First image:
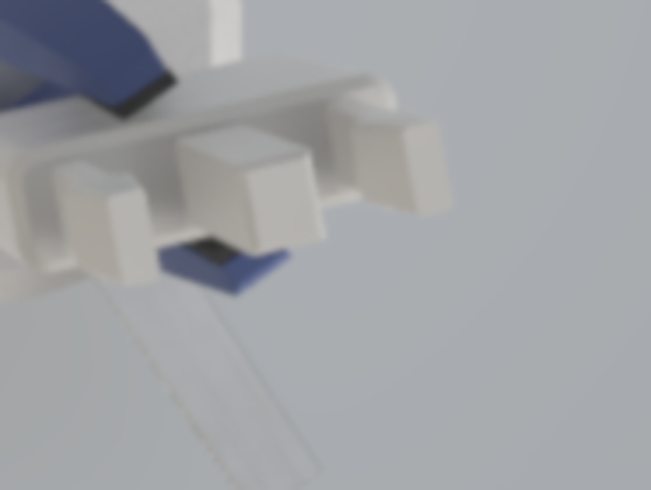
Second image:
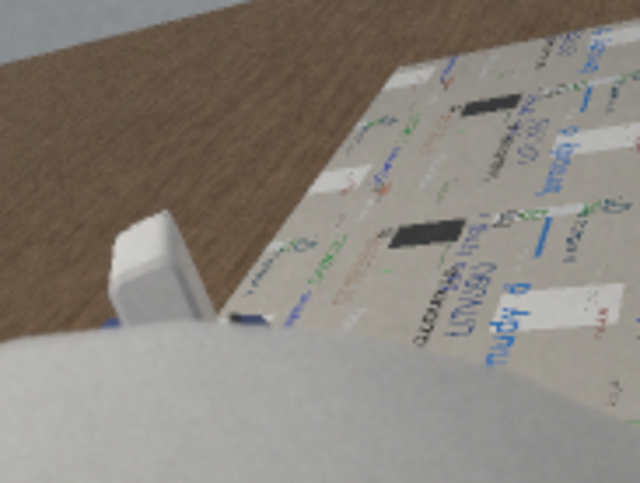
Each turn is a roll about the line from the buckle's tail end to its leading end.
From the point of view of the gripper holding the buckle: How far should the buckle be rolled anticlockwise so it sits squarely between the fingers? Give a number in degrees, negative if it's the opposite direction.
-23
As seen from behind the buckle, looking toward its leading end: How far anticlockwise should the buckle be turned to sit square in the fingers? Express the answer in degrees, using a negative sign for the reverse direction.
-23
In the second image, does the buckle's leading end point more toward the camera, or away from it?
Away
